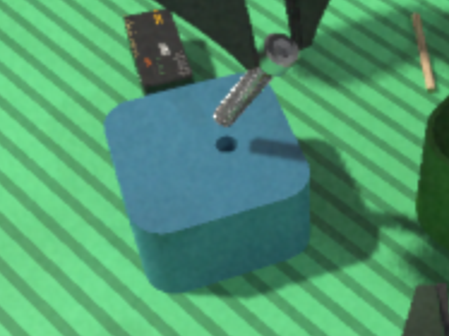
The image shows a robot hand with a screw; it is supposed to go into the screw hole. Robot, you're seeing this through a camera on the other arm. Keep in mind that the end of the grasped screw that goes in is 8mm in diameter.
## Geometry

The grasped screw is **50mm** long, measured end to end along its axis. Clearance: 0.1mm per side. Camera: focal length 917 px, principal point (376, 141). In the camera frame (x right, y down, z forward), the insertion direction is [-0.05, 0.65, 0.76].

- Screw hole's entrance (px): (226, 144)
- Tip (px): (223, 117)
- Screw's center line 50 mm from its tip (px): (282, 48)
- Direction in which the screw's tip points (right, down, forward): [-0.50, 0.41, 0.76]
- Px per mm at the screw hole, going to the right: 2.8
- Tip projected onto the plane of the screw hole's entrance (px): (226, 144)
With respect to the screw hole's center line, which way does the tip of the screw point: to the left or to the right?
Left
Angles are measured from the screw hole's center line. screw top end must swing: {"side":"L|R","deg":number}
{"side":"L","deg":24}
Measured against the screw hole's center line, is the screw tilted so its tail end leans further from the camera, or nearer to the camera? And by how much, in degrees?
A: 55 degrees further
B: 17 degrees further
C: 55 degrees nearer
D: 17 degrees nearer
D
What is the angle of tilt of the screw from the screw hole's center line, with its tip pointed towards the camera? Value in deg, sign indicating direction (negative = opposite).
-17
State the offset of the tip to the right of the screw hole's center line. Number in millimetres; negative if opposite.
0
